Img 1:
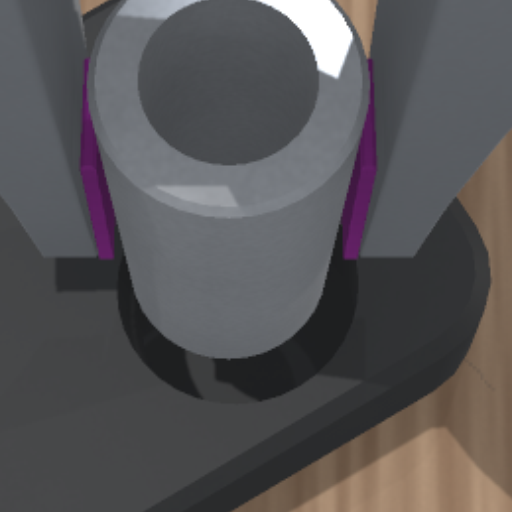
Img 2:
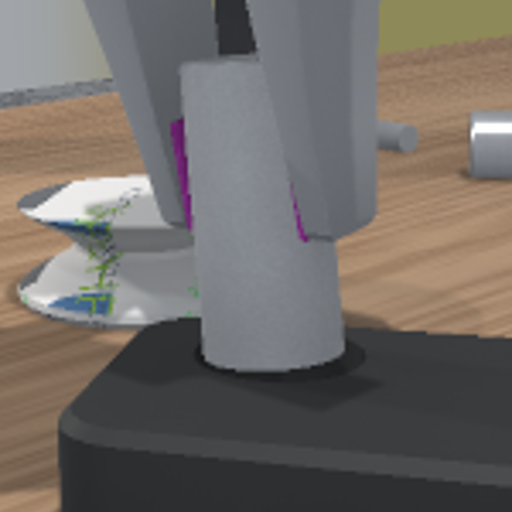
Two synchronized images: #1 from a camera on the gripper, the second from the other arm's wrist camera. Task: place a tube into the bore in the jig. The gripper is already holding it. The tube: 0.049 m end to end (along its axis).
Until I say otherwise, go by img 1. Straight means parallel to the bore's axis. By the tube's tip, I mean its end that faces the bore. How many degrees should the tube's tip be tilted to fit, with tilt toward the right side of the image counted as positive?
4.7°

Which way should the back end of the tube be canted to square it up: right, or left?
It should be canted left.

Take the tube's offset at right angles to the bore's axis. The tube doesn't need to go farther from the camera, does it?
No, it doesn't.

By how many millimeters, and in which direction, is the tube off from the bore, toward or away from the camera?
2.5 mm away from the camera
